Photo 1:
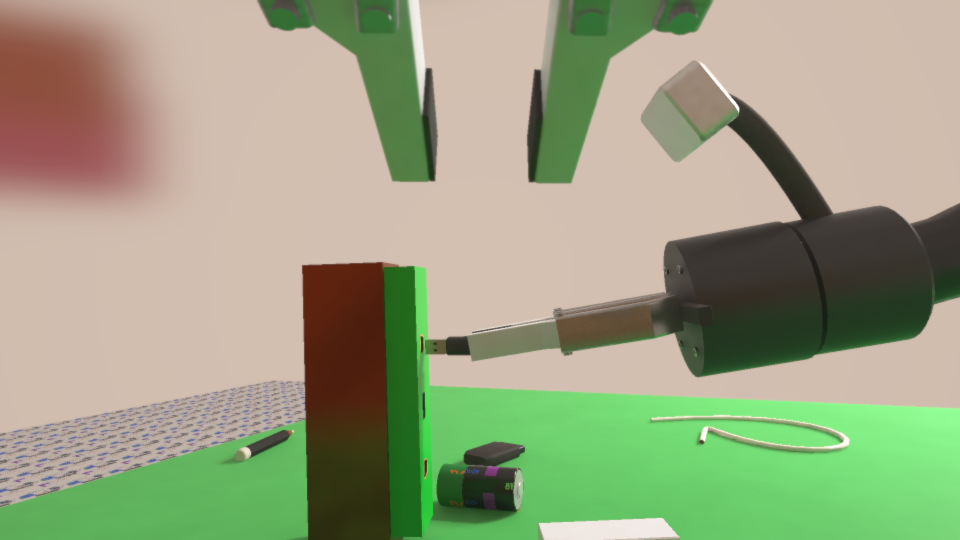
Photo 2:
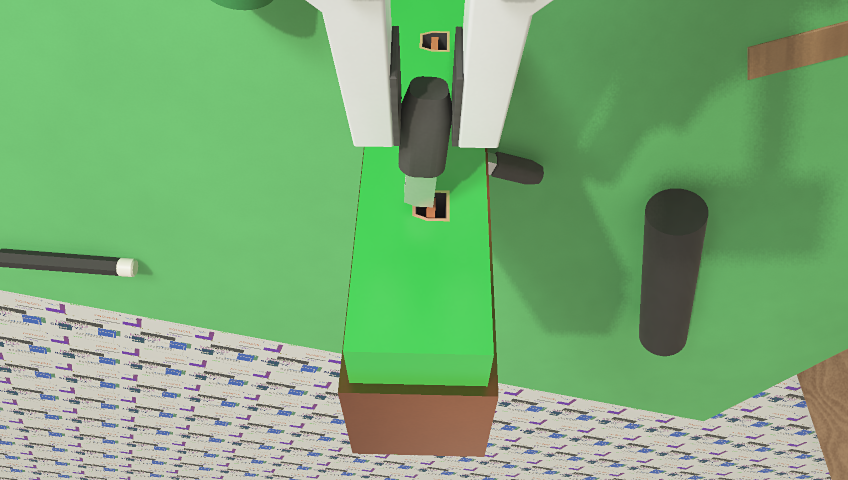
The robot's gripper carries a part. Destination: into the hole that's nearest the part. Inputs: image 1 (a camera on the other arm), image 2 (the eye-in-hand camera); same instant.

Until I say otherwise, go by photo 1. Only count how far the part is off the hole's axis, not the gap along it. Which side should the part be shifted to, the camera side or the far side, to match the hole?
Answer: The camera side, 3.4 mm.

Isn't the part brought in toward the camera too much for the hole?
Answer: No

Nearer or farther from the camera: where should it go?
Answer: nearer

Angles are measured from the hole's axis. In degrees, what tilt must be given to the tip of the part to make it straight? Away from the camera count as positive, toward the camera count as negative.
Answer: -4°

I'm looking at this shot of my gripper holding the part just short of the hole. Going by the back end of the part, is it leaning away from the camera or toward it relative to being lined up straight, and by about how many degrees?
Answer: Toward the camera, 4°

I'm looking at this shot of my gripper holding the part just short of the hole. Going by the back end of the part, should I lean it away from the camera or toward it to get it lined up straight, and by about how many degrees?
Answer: Away from the camera, 4°

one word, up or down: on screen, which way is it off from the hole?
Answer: down

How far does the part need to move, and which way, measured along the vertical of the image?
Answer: 1.5 mm toward the top
